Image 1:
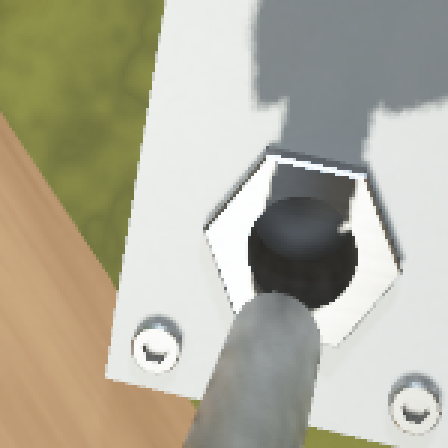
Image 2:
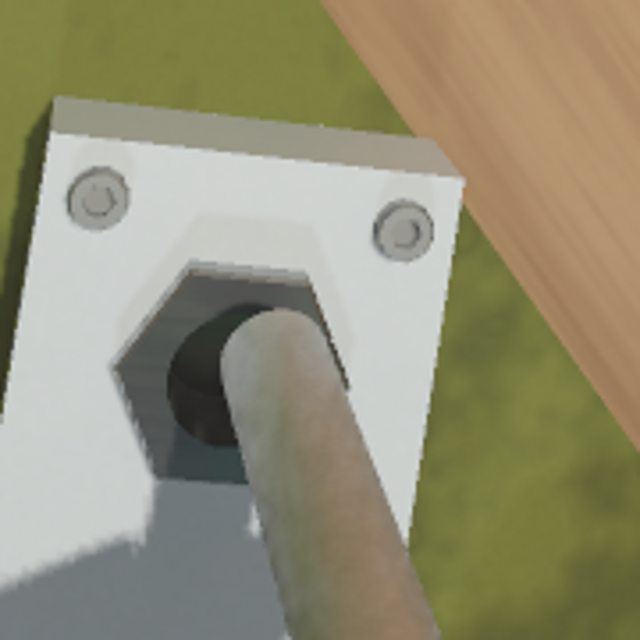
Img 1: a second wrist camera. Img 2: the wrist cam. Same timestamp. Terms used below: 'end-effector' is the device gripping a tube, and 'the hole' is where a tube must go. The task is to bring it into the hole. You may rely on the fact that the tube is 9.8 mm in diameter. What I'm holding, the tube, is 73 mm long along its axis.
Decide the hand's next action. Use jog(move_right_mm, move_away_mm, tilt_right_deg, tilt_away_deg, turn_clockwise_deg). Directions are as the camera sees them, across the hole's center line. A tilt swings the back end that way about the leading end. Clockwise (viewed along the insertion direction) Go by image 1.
jog(2.6, -5.6, 4, 10, 0)
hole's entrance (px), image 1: [302, 252]
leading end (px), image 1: [275, 340]
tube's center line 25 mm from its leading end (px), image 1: [248, 435]
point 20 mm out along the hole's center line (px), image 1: [301, 344]
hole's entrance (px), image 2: [234, 381]
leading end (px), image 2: [274, 360]
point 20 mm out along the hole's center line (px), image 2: [255, 483]
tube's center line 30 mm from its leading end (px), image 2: [351, 598]
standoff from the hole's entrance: 9 mm
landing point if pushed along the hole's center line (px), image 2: [263, 321]
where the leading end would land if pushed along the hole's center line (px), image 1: [277, 299]
